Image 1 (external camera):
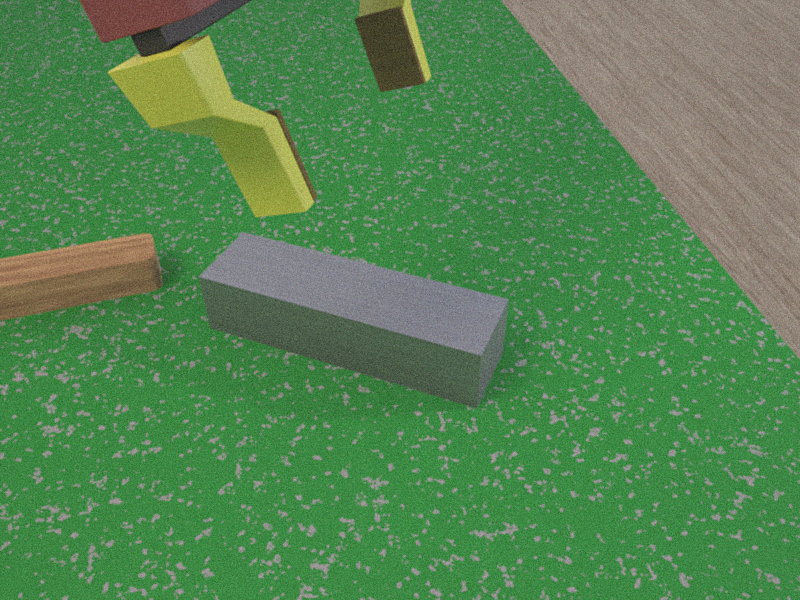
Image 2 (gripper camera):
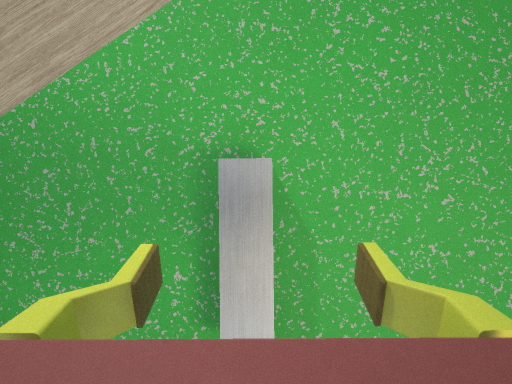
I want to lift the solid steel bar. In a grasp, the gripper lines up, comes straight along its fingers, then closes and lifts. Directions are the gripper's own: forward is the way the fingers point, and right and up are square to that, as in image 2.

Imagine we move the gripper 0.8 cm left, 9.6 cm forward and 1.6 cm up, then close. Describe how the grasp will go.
It swings in the fingers, since they grip too far from its center of mass.

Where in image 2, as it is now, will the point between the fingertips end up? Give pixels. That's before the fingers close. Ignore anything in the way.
(246, 168)

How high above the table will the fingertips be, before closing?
1.8 cm

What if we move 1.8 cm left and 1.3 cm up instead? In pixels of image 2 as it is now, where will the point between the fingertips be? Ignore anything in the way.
(213, 237)

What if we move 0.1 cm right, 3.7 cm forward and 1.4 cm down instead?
(260, 249)
